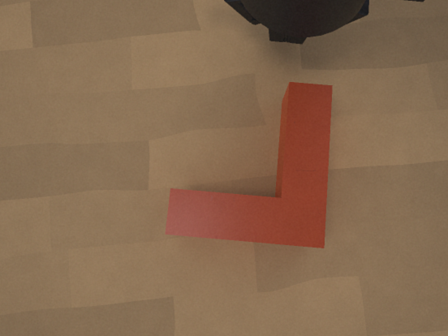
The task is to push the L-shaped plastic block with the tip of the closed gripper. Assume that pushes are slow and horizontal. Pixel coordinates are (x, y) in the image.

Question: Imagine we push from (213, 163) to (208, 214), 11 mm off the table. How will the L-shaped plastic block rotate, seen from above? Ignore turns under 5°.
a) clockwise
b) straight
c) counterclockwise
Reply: c

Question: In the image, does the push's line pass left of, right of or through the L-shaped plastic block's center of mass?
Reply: Left of it
